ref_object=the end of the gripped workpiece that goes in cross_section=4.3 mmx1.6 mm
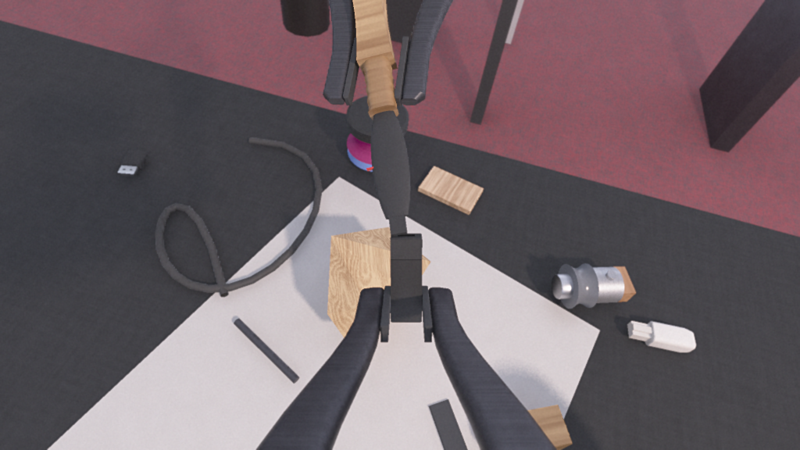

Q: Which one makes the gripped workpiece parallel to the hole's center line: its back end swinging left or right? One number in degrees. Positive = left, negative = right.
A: -7
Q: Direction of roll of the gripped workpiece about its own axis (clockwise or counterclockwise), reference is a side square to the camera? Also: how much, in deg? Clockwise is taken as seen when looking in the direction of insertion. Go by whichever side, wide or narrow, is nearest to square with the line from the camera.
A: Unclear from this view: probably between 36° clockwise and 6° clockwise. A closer look or another angle would help.
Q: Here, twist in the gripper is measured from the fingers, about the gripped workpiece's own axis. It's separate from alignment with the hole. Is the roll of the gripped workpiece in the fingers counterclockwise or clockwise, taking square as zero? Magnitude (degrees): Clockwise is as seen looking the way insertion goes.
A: Hard to tell from this view: probably between 27° clockwise and 2° counterclockwise. I'd look again from closer, or from another side.
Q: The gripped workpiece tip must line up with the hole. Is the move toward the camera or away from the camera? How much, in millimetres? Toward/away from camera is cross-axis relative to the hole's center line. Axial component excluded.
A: away, 2.2 mm
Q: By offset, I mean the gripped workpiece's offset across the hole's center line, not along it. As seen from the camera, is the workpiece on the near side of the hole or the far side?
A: near
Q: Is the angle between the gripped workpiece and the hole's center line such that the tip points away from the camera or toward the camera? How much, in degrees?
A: toward, 32°
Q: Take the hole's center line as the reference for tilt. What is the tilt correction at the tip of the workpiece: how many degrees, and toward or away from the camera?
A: 32° away from the camera
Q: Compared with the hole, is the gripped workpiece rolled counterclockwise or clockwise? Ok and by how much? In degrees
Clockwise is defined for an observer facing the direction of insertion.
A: Hard to tell from this view: somewhere between 16° clockwise and 13° counterclockwise. A closer look or another angle would help.
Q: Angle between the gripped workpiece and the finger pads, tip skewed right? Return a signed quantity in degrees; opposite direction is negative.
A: 13
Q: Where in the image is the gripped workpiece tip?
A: (399, 234)
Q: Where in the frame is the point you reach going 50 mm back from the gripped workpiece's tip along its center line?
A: (378, 75)
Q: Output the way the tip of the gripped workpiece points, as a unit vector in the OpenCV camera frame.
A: [0.13, 0.94, -0.33]
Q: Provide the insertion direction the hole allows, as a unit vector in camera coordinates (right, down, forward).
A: [0.00, 0.97, 0.22]
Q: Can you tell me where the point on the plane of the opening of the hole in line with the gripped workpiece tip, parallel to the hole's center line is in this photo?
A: (399, 237)
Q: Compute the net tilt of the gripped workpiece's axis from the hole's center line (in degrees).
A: 33°
